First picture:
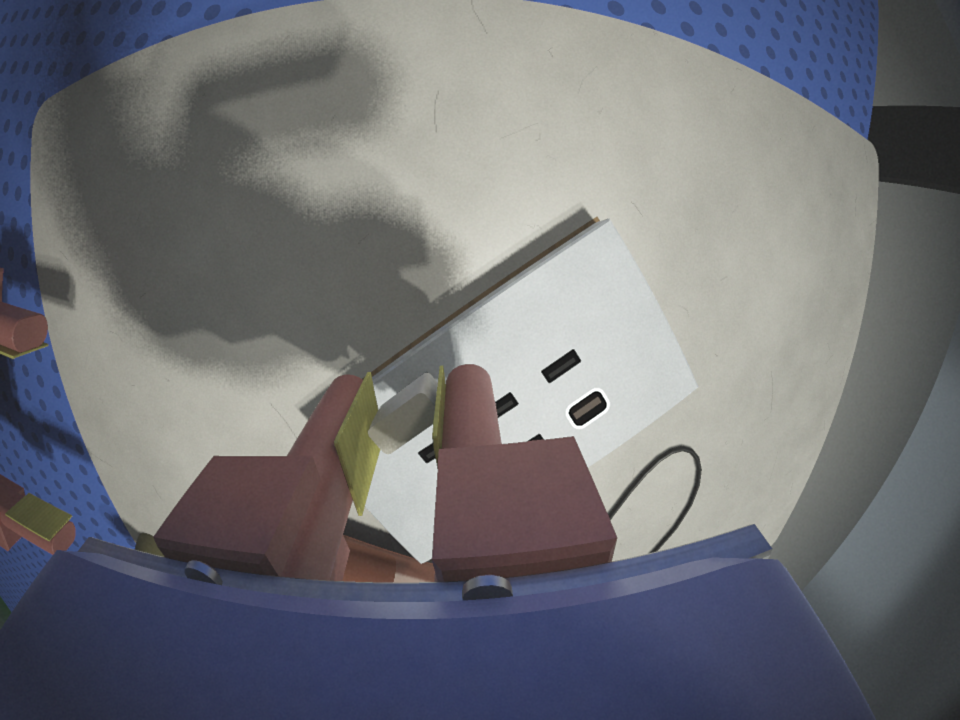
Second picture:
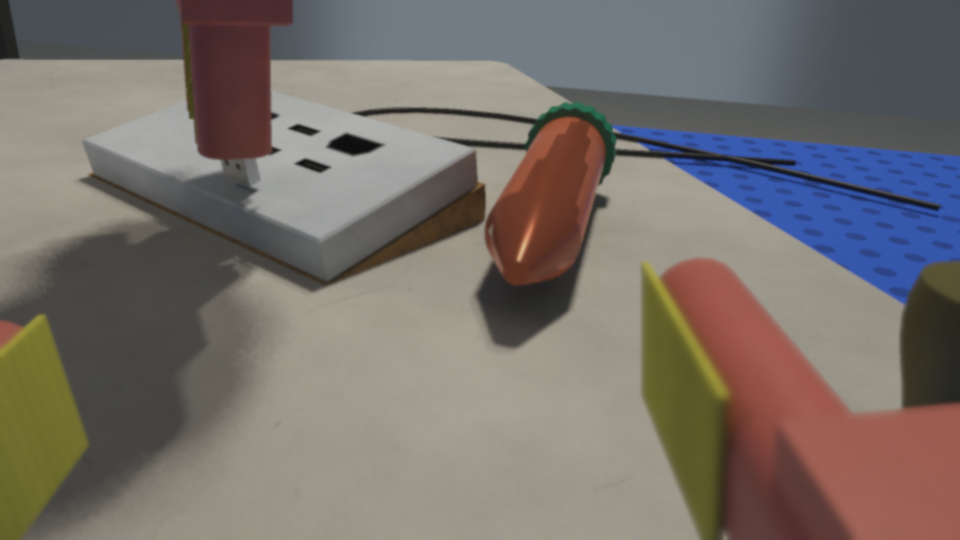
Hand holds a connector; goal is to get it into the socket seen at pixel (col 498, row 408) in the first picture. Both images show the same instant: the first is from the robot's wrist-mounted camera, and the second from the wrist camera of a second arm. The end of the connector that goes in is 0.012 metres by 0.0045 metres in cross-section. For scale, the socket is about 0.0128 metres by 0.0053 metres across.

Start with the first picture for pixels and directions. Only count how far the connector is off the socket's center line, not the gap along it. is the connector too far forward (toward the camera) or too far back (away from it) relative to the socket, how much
too far forward, 7 mm
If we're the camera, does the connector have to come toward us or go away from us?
away from us
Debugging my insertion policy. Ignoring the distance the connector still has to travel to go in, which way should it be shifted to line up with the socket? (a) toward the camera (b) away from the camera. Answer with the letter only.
b
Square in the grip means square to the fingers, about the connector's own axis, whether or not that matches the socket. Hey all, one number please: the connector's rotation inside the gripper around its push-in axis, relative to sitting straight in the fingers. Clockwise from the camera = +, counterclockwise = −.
-31°
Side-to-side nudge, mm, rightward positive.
26 mm
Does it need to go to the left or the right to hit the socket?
right
